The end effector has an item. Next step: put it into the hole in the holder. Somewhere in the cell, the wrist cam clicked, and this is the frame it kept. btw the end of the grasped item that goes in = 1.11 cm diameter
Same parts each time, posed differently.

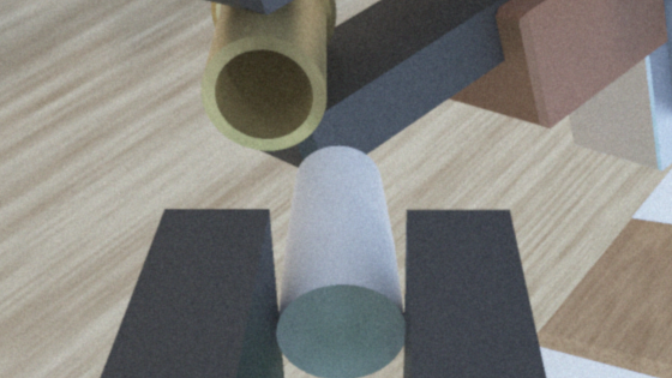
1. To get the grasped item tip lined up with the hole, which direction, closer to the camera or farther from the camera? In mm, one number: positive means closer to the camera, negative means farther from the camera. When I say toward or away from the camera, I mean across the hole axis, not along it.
4.9

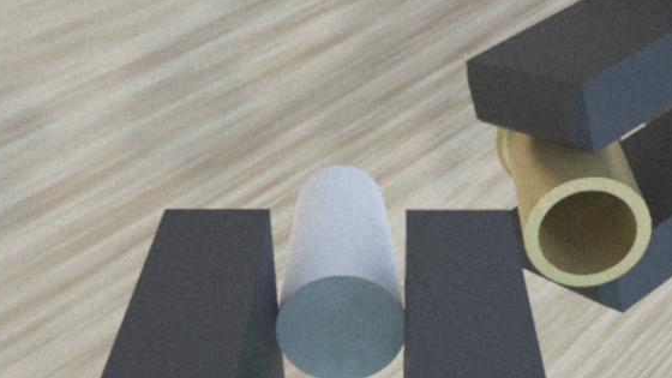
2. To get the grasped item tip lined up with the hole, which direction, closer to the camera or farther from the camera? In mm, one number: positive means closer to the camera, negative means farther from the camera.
-6.8

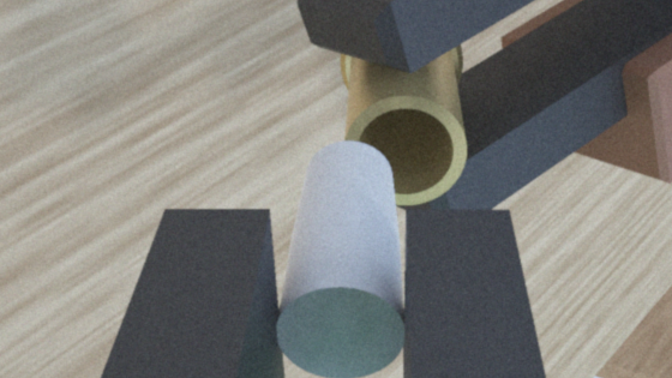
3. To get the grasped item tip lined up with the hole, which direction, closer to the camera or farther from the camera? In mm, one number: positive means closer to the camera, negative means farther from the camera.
-0.4

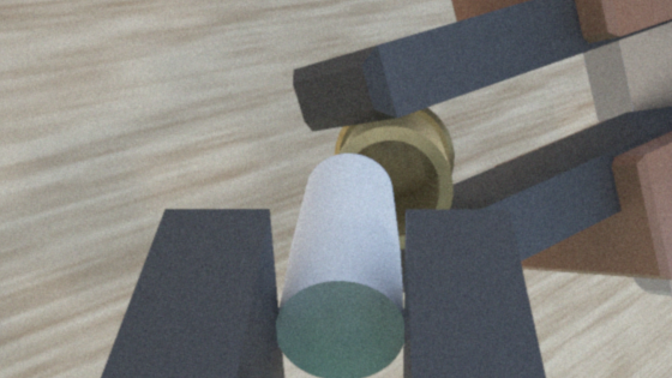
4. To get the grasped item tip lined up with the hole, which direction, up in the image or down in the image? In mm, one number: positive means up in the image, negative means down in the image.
-0.3

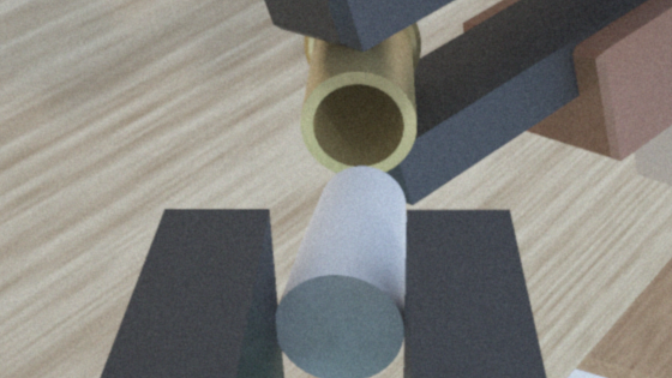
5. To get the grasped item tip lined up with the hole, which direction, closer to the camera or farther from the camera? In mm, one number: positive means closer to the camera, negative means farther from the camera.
2.6

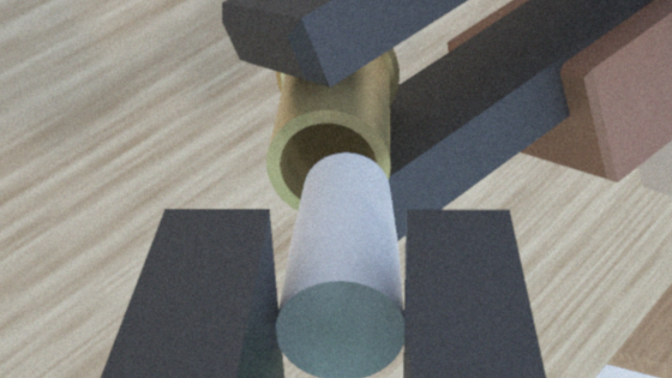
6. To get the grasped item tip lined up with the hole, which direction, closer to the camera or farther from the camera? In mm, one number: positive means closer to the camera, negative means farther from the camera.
-0.3

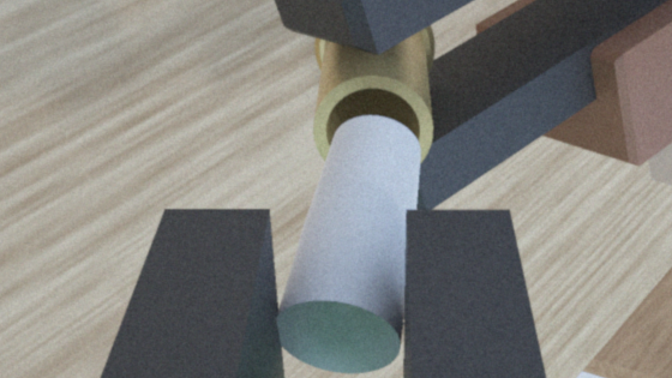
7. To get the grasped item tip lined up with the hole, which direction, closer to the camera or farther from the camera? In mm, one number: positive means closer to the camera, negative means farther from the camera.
-3.9

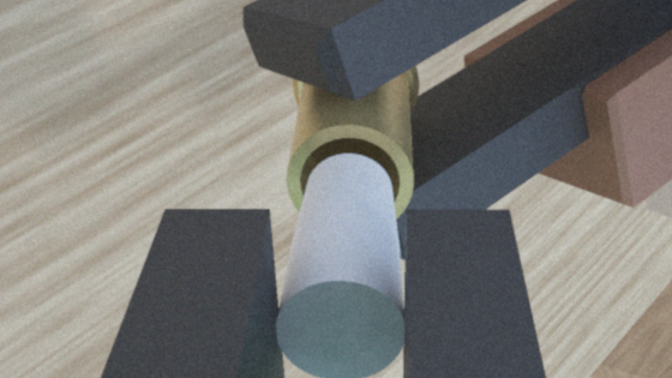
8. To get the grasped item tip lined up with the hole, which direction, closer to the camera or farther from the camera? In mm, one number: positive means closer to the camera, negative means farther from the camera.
0.0
